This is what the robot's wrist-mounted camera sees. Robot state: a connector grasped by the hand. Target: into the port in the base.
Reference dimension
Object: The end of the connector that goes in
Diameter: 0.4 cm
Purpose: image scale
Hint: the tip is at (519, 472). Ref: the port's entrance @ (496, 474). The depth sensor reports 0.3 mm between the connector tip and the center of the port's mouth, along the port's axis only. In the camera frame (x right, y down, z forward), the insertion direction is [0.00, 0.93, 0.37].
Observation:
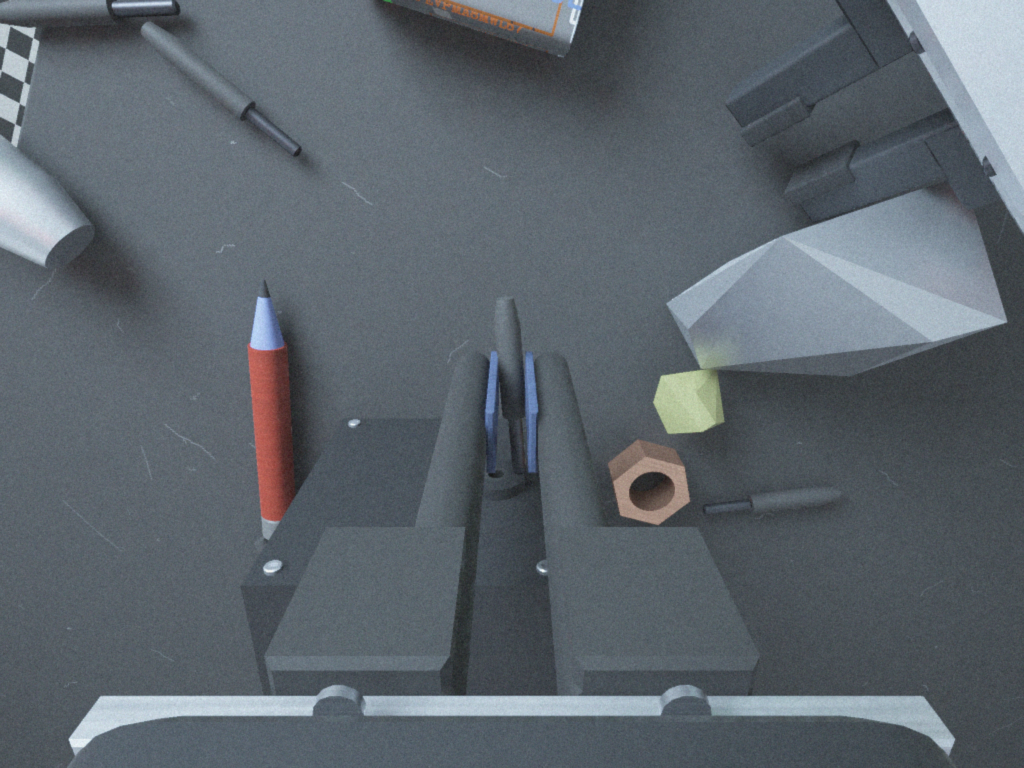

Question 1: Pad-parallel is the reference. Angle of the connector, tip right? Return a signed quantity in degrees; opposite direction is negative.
4
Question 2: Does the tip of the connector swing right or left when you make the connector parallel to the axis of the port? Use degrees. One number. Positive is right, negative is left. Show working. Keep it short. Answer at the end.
Tip at (519, 472)
50 mm back along its center line: (505, 303)
If it were straight, that would be at (520, 304)
The difference has a component of 14.8 px left
At about 3.8 px/mm, that's 14.8 / 3.8 = 3.9 mm
Its tail end leans asin(3.9 / 50) = 4° that way, so its tip points right
Answer: -4
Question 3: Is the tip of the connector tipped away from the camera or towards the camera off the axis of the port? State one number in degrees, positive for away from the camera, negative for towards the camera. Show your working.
Tip at (519, 472)
50 mm back along its center line: (505, 303)
If it were straight, that would be at (520, 304)
The difference has a component of 2.6 px away from the camera
At about 0.94 px/mm, that's 2.6 / 0.94 = 2.8 mm
Its tail end leans asin(2.8 / 50) = 3° that way, so its tip points towards the camera
Answer: -3
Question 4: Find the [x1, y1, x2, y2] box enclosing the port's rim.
[488, 470, 503, 478]
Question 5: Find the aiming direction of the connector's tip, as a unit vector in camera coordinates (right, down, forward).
[0.08, 0.94, 0.32]
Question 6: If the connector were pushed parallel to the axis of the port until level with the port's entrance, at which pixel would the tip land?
(519, 473)
